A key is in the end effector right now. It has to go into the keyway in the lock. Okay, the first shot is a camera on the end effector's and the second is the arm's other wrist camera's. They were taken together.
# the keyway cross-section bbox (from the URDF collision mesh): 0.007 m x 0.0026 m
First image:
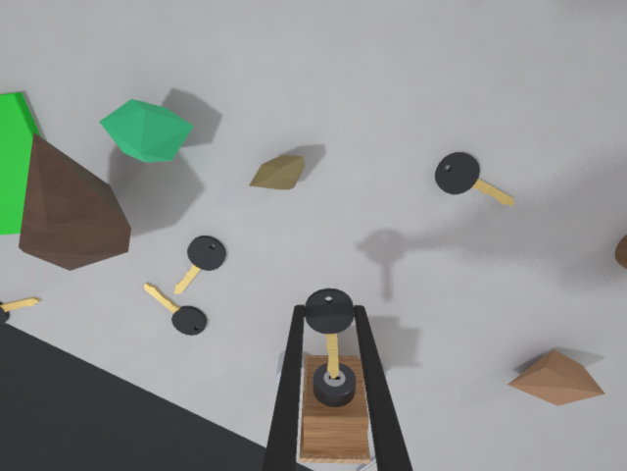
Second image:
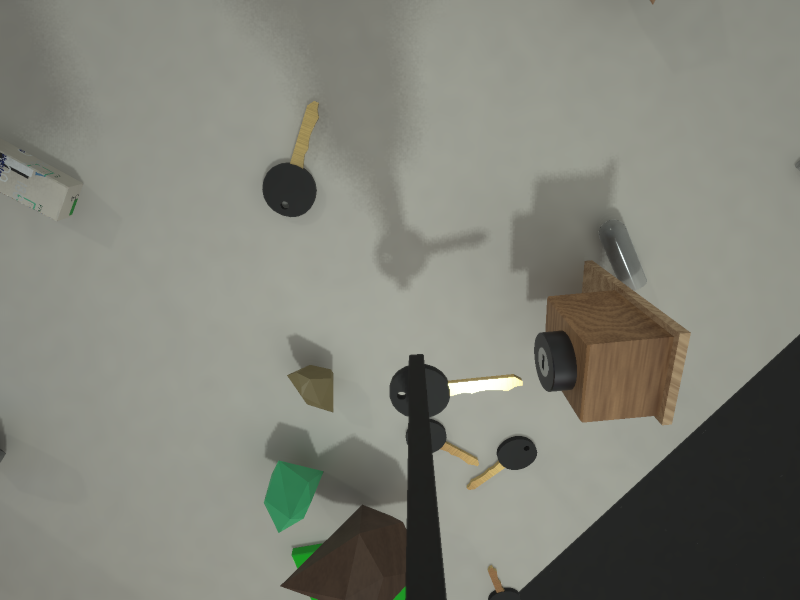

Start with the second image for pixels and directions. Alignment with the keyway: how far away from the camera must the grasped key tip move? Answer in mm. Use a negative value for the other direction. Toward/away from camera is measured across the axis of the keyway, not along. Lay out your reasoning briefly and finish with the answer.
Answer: The second image: tip at (521, 381), keyway at (543, 362)
The first image: tip at (333, 376), keyway at (334, 377)
Let g be the gap along the axis, d the offset away from the second image's camera, and s the offset downward in the second image
s ≈ 7.3 mm
In the second image it looks 9.5 mm out along the axis: 0.96 g + 0.29 d - 0.01 s = 9.5
In the first image it looks -0.9 mm across the axis (right is positive): -0.62 d - 0.79 s = -0.9
Solving: g = 12.3 mm, d = -7.8 mm
So: 7.8
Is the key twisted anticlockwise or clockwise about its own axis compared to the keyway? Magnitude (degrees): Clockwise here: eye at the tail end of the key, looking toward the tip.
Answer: 0°
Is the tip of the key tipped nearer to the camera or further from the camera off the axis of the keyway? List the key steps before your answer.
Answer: If it were straight, the key would be seen about 76° from end-on
It's seen about 82° from end-on
Its tail end leans 82 - 76 = 6° further from the camera, so its tip points nearer to the camera
So: Nearer
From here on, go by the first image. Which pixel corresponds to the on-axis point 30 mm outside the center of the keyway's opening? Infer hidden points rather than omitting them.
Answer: (335, 339)
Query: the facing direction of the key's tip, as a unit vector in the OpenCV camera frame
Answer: [0.06, 0.93, 0.37]
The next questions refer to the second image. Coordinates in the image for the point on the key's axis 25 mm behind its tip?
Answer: (461, 387)
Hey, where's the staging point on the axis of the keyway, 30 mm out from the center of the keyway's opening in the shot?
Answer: (474, 368)
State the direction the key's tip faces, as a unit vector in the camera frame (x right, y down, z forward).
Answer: [0.99, -0.12, -0.10]
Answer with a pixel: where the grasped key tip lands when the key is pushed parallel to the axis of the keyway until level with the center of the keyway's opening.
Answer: (551, 378)
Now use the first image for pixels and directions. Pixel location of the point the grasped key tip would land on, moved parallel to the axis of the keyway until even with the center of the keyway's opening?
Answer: (332, 392)
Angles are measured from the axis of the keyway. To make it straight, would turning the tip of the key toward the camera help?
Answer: No
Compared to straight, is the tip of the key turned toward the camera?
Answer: Yes
